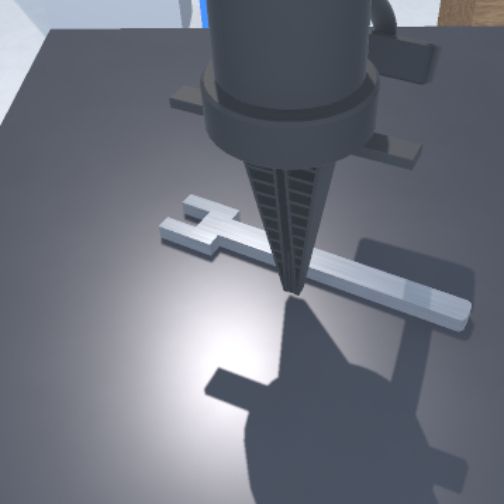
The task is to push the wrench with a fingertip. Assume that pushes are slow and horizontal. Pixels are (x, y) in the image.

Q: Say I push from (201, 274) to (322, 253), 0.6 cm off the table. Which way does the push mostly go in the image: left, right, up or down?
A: right

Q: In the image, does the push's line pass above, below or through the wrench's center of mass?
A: Through it

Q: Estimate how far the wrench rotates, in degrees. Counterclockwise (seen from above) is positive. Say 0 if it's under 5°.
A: 0
